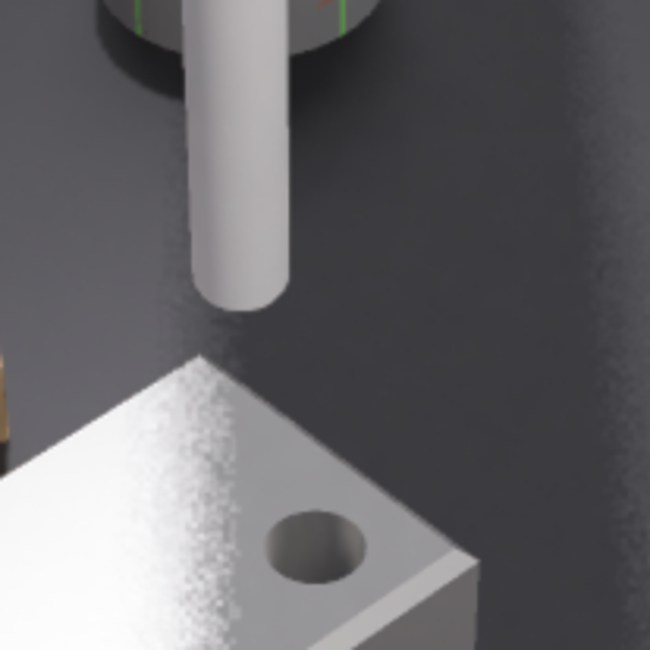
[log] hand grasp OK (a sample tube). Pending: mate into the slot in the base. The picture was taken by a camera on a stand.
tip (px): [241, 280]
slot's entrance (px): [315, 547]
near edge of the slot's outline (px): [315, 584]
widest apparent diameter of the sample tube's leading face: 87 px
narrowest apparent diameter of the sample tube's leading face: 61 px
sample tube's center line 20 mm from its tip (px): [237, 132]
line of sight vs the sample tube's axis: 45.7°

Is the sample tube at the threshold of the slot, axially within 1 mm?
no
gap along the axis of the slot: 36 mm
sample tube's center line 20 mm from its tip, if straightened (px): [238, 126]

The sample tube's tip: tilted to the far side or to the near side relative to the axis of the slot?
far side

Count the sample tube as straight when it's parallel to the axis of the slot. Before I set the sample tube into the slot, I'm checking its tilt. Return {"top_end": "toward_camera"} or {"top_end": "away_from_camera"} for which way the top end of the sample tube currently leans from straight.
{"top_end": "toward_camera"}

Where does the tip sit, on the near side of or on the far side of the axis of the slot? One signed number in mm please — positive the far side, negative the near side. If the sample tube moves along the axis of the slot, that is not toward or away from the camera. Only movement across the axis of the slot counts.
+3

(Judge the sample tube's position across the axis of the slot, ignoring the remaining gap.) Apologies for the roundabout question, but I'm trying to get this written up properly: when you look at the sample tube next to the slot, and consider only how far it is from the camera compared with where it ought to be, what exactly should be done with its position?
Move it closer to the camera
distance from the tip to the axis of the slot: 8 mm
